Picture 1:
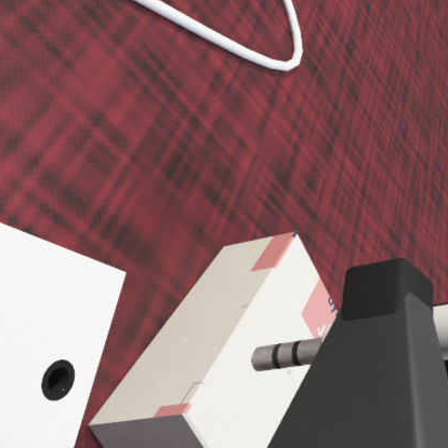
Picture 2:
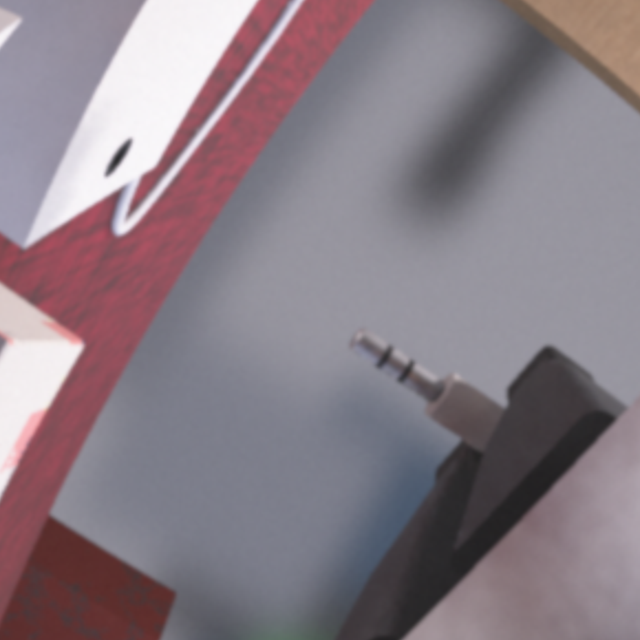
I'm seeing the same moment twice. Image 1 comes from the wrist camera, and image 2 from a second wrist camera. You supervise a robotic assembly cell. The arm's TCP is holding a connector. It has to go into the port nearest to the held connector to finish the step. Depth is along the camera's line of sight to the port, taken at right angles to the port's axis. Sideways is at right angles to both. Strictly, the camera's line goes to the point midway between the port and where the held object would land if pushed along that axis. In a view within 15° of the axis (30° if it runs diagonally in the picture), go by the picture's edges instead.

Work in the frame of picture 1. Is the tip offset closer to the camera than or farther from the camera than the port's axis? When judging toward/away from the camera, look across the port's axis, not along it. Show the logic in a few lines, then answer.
Picture 1: tip at [256, 359], port at [58, 380]
Picture 2: tip at [354, 336], port at [118, 157]
Let g be the gap along the axis, d the offset away from picture 1's camera, and s the offset downward in picture 1
s ≈ 1.2 mm
In picture 1 it looks 26.3 mm out along the axis: 0.63 g + 0.78 d - 0.01 s = 26.3
In picture 2 it looks 38.3 mm out along the axis: 0.96 g + 0.17 d - 0.2 s = 38.3
Solving: g = 39.9 mm, d = 1.5 mm
Final answer: farther
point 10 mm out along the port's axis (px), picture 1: [102, 373]
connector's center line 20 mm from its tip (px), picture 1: [369, 342]
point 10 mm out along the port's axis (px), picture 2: [178, 198]
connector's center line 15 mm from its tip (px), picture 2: [445, 397]
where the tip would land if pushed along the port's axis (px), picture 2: [109, 171]
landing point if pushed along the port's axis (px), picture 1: [66, 386]
